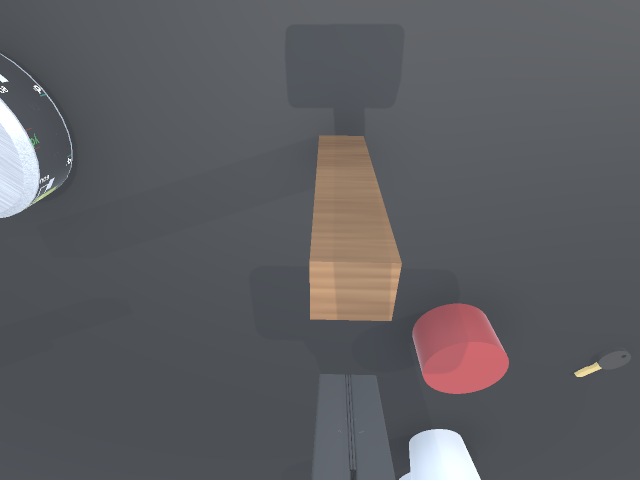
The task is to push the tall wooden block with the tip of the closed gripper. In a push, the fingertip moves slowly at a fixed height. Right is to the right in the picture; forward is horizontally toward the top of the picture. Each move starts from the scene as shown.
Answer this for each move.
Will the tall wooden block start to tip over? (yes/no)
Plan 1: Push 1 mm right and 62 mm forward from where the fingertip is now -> yes
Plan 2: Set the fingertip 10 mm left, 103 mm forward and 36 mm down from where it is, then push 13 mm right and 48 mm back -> yes
